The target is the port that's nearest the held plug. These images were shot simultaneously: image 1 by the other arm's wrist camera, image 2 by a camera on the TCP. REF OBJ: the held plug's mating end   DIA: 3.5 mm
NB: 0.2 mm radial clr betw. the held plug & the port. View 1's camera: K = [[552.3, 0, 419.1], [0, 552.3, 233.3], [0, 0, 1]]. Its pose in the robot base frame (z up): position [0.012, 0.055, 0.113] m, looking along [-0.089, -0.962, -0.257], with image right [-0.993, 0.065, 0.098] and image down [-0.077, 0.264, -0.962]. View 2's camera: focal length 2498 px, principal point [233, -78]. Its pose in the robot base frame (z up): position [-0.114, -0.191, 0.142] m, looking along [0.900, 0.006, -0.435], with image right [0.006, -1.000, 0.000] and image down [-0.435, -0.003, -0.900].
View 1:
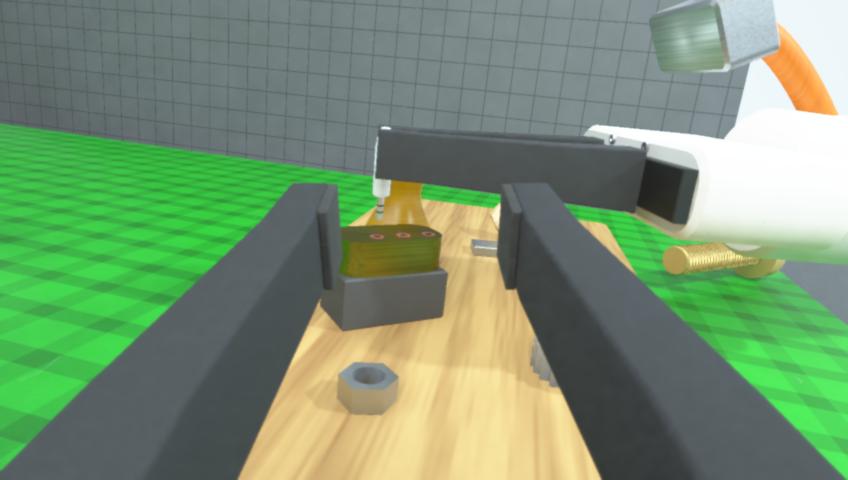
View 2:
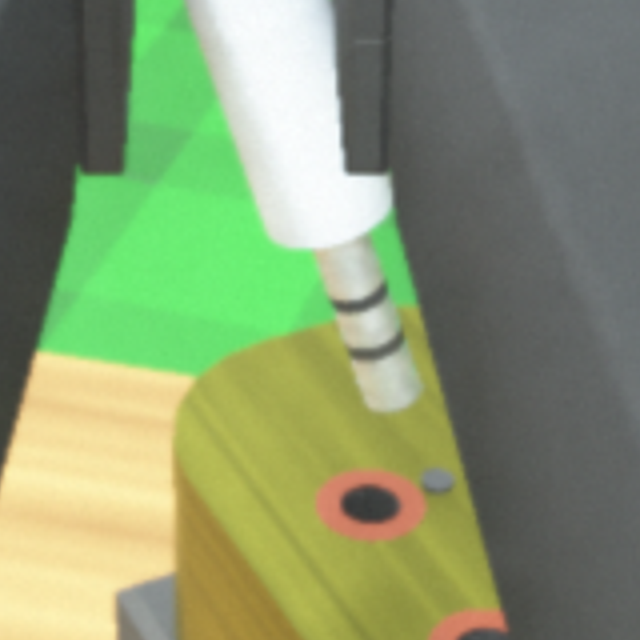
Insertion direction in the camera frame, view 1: [-0.10, 0.96, 0.26]
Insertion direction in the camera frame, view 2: [0.00, 0.90, 0.44]

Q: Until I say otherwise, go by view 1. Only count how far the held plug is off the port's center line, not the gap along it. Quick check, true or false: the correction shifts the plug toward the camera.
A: True

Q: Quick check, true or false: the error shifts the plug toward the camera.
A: False
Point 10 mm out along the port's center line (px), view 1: [378, 216]
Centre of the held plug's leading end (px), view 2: [395, 399]
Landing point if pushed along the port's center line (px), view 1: [377, 235]

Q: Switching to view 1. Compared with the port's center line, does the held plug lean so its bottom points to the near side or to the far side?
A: Far side

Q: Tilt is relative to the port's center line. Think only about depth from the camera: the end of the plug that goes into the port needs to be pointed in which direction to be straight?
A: Toward the camera
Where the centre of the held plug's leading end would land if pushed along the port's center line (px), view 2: [391, 508]
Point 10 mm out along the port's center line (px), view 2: [374, 371]
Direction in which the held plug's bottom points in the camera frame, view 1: [-0.10, 0.84, 0.53]
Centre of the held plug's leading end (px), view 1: [379, 219]
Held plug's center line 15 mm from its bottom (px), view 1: [381, 191]
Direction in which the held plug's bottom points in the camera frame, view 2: [0.30, 0.86, 0.41]
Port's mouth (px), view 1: [377, 236]
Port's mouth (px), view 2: [370, 504]
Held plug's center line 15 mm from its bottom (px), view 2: [325, 194]
